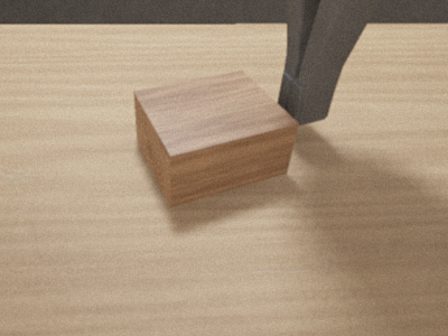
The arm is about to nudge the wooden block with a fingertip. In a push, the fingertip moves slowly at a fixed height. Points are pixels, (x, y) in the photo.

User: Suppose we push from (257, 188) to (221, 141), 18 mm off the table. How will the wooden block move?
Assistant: It slides along with almost no turn.
